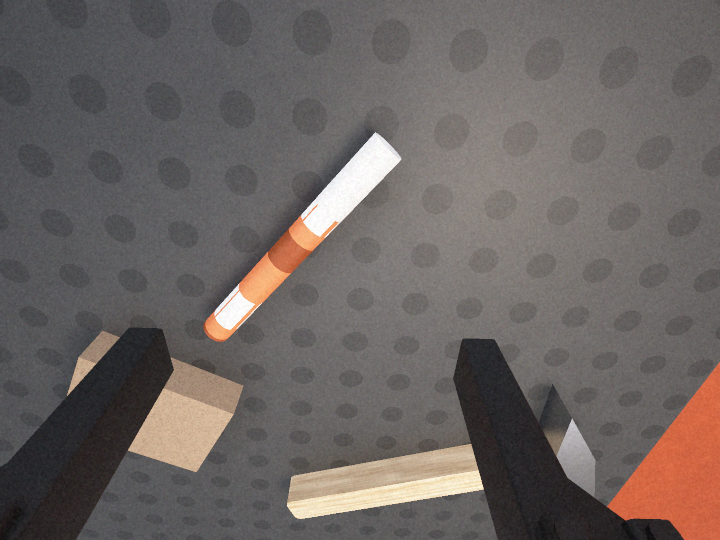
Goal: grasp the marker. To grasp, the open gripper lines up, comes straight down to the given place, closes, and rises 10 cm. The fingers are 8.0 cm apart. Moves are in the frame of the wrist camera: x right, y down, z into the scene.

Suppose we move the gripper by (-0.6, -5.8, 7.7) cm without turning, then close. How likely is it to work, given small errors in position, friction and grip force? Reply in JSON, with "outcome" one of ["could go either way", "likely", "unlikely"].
{"outcome": "likely"}
